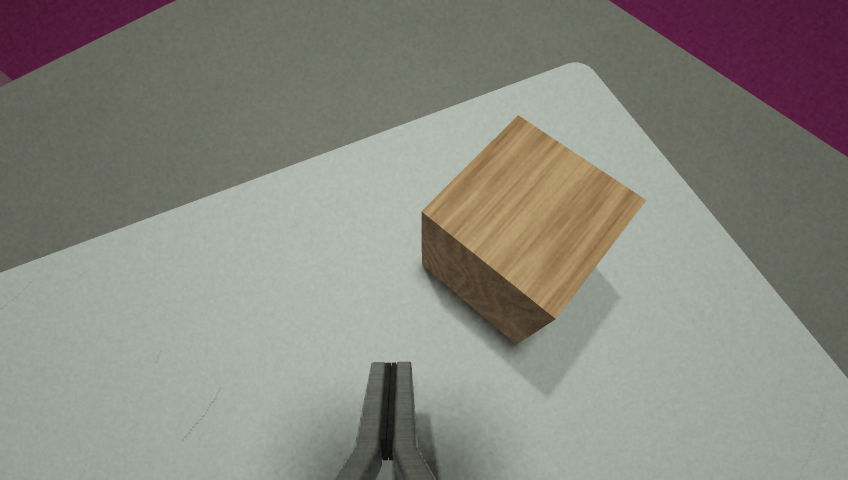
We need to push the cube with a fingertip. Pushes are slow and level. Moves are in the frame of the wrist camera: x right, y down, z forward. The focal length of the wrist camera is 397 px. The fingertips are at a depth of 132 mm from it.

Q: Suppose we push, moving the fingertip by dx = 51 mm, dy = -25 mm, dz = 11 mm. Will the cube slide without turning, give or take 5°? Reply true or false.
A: false

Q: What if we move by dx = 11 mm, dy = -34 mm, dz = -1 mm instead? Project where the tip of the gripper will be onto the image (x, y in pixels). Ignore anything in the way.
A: [423, 270]
